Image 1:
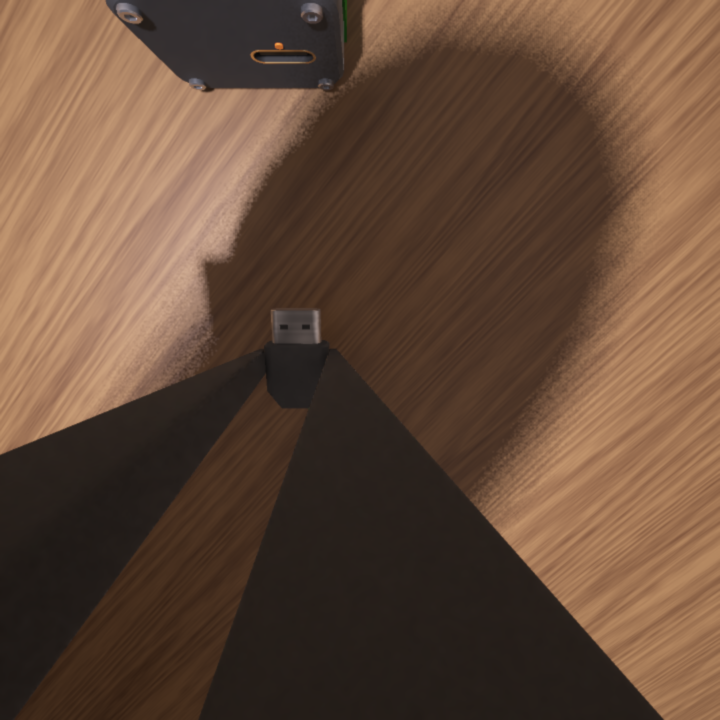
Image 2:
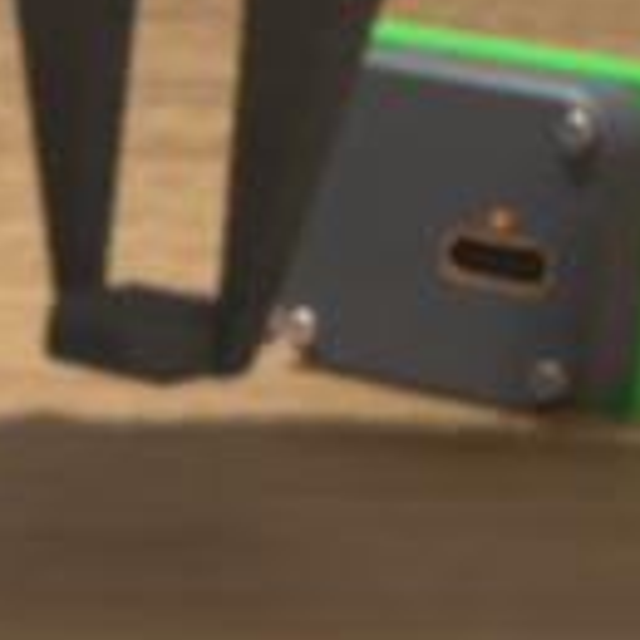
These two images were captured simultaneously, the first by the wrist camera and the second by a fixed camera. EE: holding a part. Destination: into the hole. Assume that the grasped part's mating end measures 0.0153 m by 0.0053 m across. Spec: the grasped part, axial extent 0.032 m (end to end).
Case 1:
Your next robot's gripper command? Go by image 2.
It's lined up and straight, so guide it straight in.

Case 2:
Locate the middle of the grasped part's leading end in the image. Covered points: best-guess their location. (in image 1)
[295, 309]

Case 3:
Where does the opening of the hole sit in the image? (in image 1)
[283, 56]

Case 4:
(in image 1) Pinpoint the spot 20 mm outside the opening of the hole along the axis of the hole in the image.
[287, 142]

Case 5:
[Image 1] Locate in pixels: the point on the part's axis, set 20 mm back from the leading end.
[298, 371]

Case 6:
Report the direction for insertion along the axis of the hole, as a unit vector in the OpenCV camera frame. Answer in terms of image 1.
[0.00, -0.96, -0.27]

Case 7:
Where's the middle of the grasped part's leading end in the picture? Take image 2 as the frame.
[231, 316]

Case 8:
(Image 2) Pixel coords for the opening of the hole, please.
[496, 261]

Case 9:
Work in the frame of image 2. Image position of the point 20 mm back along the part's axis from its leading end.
[141, 335]

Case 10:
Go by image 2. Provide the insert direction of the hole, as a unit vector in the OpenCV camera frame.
[0.67, -0.13, 0.73]

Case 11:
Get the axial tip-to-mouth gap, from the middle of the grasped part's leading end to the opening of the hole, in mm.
66

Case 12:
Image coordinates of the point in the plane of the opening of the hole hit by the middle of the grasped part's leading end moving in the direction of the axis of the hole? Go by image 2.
[497, 261]

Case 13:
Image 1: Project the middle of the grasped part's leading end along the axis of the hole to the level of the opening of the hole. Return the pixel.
[283, 56]
